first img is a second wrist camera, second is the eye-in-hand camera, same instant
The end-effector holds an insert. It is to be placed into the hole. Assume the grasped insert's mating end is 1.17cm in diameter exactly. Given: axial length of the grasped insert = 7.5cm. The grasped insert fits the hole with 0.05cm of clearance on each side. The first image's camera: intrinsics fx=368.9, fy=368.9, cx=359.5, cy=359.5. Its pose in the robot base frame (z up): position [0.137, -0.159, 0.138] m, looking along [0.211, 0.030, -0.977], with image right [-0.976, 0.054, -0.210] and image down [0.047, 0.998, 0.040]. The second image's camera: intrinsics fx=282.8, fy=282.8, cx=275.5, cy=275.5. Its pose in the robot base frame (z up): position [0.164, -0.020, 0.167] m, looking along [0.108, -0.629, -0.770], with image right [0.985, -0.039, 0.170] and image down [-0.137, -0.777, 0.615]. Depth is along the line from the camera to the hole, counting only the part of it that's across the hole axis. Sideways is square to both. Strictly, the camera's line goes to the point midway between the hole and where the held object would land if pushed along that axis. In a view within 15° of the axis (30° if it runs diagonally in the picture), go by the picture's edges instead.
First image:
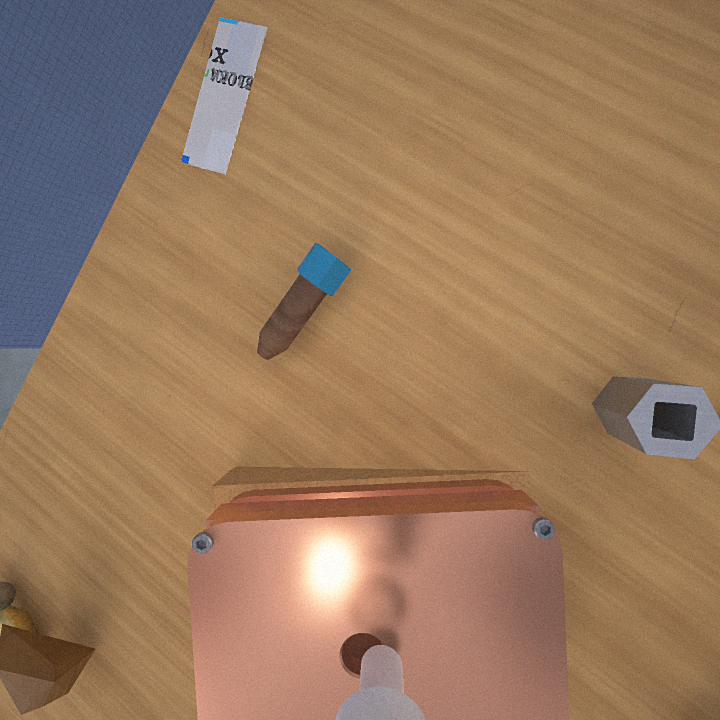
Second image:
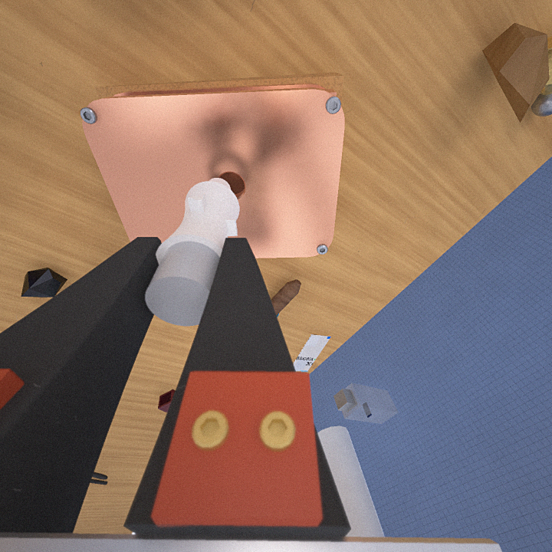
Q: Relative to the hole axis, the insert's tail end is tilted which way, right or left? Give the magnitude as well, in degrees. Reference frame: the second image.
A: right, 2°
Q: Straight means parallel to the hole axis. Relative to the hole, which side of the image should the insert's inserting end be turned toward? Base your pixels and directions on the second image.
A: Right
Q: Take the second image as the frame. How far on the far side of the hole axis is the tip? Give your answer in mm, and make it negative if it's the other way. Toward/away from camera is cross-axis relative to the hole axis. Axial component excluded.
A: +2.9
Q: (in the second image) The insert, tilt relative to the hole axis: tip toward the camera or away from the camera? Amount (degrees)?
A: away, 1°
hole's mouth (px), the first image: (363, 655)
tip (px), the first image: (381, 663)
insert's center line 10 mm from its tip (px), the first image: (381, 697)
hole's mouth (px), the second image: (230, 186)
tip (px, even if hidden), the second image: (218, 189)
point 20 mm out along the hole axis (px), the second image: (224, 204)
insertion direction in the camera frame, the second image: [0.02, -0.63, 0.78]
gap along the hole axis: 3.2 mm
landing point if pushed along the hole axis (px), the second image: (219, 187)
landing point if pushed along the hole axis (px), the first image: (381, 654)
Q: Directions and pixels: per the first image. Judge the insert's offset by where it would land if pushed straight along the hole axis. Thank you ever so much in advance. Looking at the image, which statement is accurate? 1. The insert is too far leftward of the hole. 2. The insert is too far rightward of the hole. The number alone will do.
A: 2
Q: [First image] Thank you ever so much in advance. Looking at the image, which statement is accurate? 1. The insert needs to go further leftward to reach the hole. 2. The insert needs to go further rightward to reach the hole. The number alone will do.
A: 1
